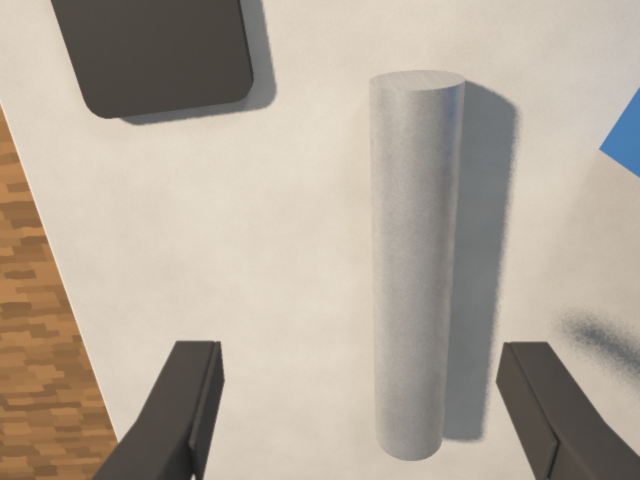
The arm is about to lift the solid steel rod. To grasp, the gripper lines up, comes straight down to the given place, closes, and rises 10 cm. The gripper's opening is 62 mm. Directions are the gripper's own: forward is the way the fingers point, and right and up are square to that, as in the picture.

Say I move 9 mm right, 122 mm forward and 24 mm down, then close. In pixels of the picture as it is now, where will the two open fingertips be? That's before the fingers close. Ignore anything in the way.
[290, 219] and [430, 219]

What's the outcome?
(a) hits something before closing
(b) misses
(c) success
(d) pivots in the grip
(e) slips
a

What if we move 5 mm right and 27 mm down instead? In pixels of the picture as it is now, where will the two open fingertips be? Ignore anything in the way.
[250, 444] and [500, 445]

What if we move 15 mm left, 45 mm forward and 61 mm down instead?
[213, 412] and [390, 413]

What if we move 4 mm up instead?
[221, 347] and [501, 348]

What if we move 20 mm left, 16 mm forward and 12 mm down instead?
[158, 357] and [397, 357]

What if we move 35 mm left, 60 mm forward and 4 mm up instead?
[140, 224] and [334, 225]

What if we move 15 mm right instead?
[289, 361] and [565, 362]

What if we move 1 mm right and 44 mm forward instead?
[249, 262] and [459, 263]
